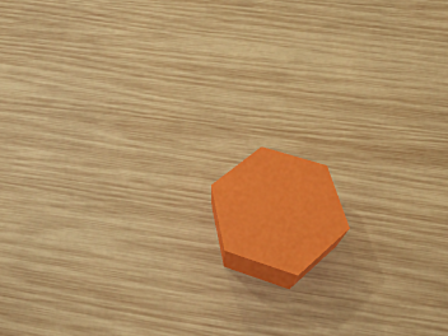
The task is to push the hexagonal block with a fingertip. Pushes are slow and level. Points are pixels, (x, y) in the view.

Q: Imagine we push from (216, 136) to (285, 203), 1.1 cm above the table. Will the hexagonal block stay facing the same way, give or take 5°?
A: No.
